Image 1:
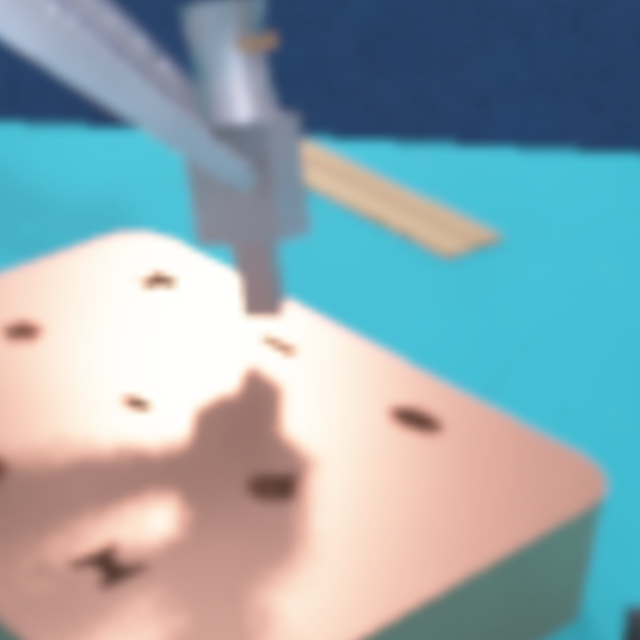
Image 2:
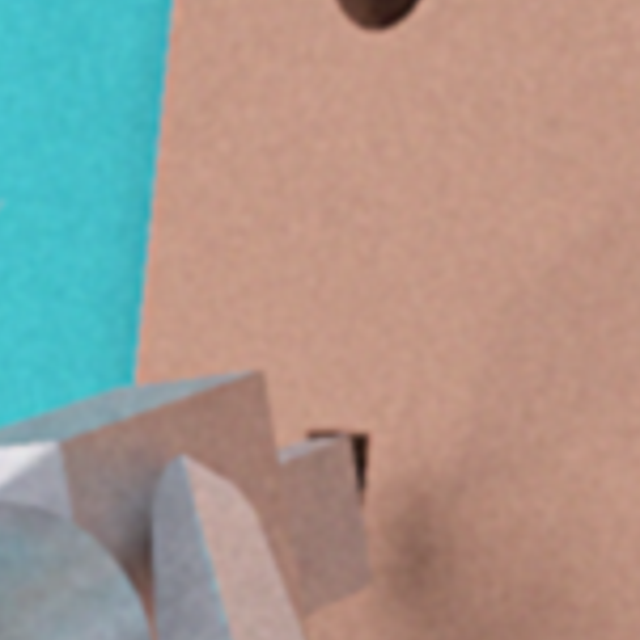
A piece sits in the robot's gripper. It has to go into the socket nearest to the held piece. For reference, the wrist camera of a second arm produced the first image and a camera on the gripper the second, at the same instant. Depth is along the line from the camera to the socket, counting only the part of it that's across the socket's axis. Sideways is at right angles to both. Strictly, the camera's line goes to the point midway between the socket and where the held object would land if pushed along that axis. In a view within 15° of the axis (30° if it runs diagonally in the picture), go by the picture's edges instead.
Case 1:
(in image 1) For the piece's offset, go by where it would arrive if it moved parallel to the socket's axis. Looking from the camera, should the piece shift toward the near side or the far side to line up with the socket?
Far side
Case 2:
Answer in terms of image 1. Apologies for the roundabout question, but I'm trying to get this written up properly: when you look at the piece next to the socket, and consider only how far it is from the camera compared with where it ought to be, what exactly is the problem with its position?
It's too close to the camera
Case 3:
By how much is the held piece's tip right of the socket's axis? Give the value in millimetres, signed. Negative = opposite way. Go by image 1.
-2.4
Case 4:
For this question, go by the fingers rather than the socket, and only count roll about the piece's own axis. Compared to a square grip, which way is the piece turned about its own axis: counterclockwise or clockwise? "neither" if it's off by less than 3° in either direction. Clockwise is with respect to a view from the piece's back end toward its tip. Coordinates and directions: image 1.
Clockwise
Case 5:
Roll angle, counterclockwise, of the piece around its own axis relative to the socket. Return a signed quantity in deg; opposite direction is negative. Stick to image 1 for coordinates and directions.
8
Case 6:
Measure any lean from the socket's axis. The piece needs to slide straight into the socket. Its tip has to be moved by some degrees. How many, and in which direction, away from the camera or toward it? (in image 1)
17 degrees, away from the camera.
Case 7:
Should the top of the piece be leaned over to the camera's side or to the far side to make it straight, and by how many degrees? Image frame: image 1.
To the camera's side, 17 degrees.
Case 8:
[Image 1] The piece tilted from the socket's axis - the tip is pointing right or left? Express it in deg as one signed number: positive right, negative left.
11
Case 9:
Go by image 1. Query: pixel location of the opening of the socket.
[277, 345]
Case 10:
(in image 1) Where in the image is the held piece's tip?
[264, 318]
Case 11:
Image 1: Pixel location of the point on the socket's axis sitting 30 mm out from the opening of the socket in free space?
[287, 179]
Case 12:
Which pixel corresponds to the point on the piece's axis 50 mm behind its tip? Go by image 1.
[222, 9]
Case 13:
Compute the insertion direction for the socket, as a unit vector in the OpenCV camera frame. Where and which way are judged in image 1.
[-0.01, 0.83, 0.56]
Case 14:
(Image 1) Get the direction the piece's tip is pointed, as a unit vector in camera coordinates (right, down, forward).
[0.15, 0.95, 0.28]
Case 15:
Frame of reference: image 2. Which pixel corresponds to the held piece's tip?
[338, 511]
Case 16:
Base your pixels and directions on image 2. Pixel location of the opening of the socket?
[329, 509]
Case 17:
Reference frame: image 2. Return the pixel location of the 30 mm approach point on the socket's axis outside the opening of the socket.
[100, 413]
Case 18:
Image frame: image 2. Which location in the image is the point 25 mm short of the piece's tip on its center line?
[104, 618]
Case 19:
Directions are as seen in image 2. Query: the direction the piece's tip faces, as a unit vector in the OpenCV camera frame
[0.53, -0.25, 0.81]
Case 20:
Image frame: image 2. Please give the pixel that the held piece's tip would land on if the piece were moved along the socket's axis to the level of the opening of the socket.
[374, 526]
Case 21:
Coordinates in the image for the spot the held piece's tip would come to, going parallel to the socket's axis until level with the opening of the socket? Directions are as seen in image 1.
[263, 348]
